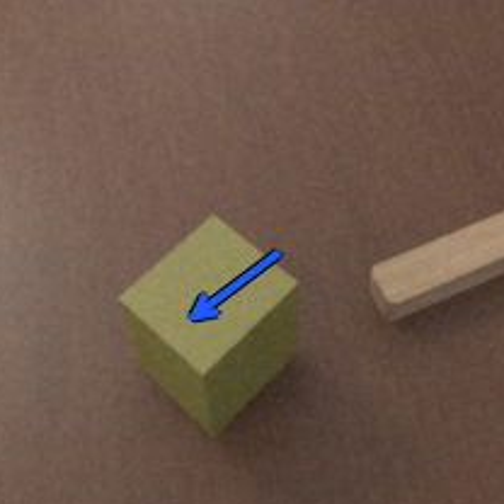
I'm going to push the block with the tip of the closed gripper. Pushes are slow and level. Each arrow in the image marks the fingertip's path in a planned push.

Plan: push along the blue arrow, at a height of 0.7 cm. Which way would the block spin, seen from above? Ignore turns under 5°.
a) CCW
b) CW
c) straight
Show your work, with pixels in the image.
The push goes from [277, 254] to [194, 316].
In the image, it goes mostly left.
The center of mass is at [213, 327]. Projected to the push's height, it's at [217, 351].
The push's line passes above the center of mass.
Pushing left, above the center of mass, turns it counterclockwise.
Answer: a
